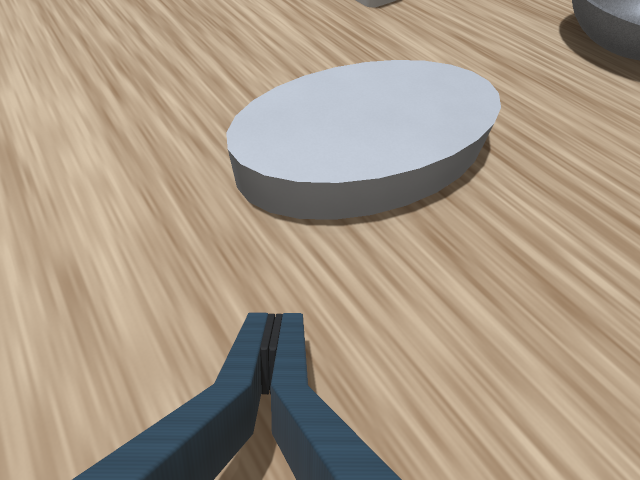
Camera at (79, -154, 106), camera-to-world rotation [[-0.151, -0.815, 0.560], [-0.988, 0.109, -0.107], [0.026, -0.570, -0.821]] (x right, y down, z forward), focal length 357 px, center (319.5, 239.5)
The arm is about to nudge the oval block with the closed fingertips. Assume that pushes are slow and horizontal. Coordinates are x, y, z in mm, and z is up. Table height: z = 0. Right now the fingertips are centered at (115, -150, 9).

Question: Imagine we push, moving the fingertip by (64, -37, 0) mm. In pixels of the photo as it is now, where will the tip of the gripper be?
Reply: (357, 163)

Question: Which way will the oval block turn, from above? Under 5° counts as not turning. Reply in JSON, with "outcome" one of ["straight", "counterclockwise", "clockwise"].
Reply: {"outcome": "straight"}
